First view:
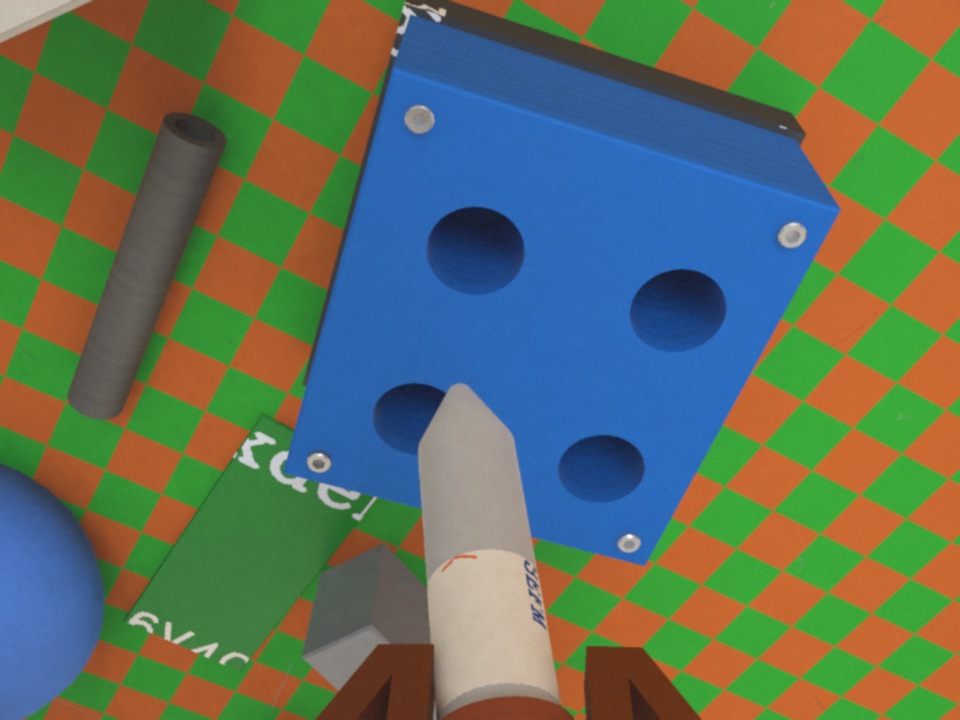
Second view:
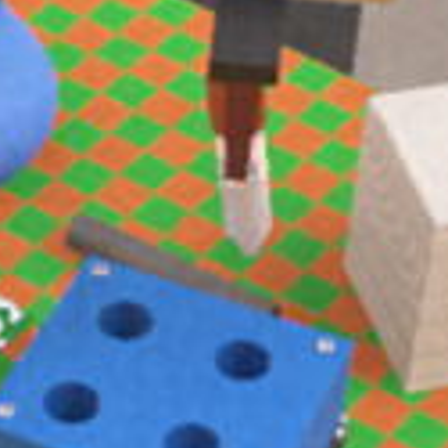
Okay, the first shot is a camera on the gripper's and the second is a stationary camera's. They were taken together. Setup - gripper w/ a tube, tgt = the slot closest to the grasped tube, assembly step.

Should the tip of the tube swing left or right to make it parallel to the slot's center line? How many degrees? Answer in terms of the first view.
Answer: Right, 8 deg

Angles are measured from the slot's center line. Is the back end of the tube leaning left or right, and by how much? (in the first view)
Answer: Right, 8°

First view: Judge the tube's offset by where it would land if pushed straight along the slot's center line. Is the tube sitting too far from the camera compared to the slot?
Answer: Yes

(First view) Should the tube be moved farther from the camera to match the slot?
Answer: No

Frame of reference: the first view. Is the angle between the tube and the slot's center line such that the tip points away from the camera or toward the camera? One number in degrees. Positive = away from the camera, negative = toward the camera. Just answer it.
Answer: -7

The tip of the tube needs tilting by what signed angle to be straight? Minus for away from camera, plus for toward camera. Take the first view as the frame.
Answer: -7°
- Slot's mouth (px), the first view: (475, 251)
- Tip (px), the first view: (459, 392)
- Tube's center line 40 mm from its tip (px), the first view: (494, 679)
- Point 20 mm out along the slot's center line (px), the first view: (471, 318)
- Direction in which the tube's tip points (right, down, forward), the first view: [-0.10, -0.64, 0.77]
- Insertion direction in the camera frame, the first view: [0.03, -0.53, 0.85]
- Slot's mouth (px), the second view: (242, 360)
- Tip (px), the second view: (250, 251)
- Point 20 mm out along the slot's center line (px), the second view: (248, 303)
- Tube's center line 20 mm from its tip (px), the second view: (245, 196)
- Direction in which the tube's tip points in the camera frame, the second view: [0.15, 0.58, 0.80]
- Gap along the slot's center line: 37 mm
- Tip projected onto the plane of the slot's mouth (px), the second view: (239, 357)
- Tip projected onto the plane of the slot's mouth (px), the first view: (469, 256)
